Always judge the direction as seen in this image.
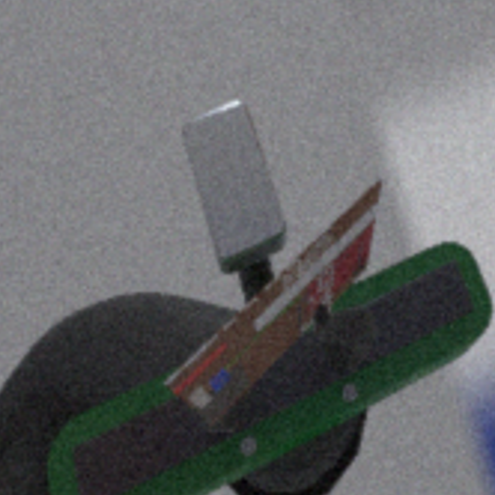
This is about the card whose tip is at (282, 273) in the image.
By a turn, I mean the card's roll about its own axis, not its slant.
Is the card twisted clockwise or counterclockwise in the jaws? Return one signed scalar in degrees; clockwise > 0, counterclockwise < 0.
-20
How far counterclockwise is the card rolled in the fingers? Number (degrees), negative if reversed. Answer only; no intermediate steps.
20
